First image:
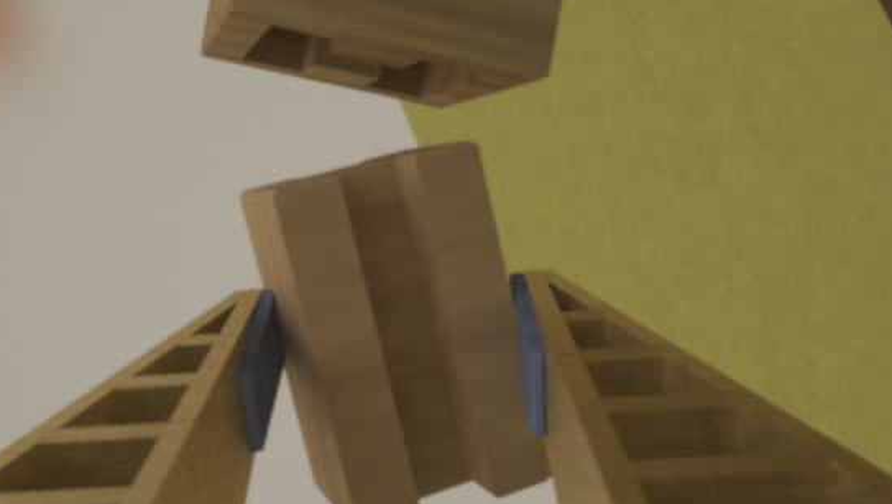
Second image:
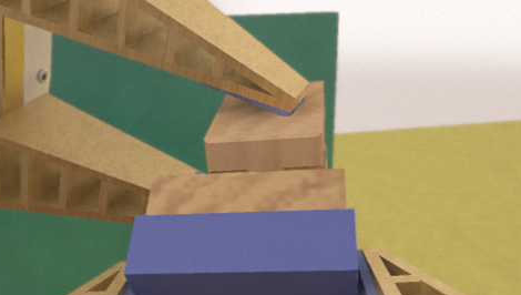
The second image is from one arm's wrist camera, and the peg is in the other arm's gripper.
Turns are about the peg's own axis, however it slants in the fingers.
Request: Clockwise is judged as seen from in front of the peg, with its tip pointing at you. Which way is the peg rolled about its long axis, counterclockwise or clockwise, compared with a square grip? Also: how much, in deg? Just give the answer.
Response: 19.8 degrees counterclockwise
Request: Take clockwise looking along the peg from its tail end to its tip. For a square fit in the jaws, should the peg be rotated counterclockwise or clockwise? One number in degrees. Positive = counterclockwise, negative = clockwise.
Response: 19.8
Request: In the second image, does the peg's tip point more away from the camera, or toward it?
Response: Toward
